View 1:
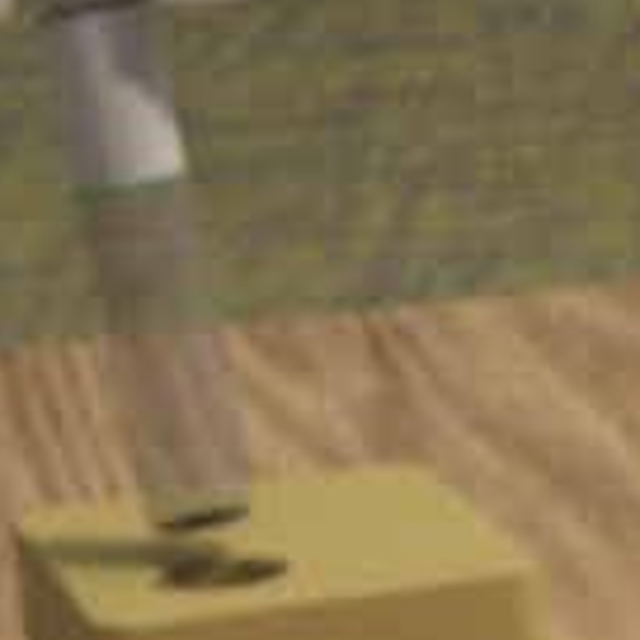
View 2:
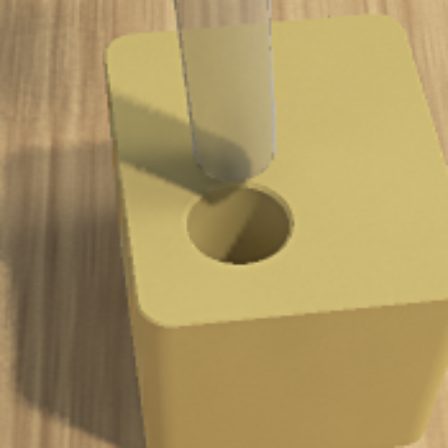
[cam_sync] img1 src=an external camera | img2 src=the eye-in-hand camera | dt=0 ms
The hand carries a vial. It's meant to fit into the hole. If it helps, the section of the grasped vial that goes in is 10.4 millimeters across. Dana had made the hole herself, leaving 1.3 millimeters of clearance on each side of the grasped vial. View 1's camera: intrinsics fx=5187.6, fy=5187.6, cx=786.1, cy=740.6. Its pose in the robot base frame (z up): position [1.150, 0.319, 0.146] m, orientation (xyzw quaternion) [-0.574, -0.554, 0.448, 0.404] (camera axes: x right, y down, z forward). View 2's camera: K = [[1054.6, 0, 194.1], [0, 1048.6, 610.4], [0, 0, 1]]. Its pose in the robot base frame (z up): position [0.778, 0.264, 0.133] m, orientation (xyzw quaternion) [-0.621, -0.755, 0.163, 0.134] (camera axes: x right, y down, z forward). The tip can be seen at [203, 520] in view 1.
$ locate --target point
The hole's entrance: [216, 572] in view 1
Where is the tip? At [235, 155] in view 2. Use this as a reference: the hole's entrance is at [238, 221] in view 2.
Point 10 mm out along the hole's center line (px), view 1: [205, 468]
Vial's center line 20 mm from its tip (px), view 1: [159, 315]
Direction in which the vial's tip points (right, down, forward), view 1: [0.18, 0.95, 0.25]
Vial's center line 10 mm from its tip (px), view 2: [229, 85]
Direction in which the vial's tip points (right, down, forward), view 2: [0.11, 0.44, 0.89]
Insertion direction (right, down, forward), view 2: [0.00, 0.41, 0.91]
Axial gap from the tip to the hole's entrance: 3 mm
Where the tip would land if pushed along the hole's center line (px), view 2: [234, 176]
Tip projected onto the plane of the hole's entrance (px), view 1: [207, 554]

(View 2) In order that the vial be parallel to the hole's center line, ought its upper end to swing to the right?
Yes

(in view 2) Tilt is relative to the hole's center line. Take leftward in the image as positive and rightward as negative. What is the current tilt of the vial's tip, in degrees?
-6°

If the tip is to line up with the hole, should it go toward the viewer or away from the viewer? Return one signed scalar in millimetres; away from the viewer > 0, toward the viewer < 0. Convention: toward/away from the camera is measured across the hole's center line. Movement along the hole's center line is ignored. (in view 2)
-8

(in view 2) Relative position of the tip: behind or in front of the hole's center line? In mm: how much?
Behind, 8 mm

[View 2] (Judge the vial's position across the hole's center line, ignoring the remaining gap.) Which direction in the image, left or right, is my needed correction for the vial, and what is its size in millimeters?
Right, 1 mm

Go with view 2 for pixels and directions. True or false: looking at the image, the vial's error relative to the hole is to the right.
False

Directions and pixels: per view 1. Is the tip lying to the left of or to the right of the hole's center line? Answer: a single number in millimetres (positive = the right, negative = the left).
-1

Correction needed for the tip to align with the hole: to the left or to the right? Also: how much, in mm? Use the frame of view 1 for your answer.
Right, 1 mm

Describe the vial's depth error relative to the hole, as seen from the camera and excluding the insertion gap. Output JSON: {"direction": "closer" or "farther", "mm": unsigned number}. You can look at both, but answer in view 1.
{"direction": "farther", "mm": 8}

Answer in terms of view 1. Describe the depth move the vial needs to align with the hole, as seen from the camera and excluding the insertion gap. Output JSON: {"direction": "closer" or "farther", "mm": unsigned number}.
{"direction": "closer", "mm": 8}

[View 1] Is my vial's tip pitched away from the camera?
No.
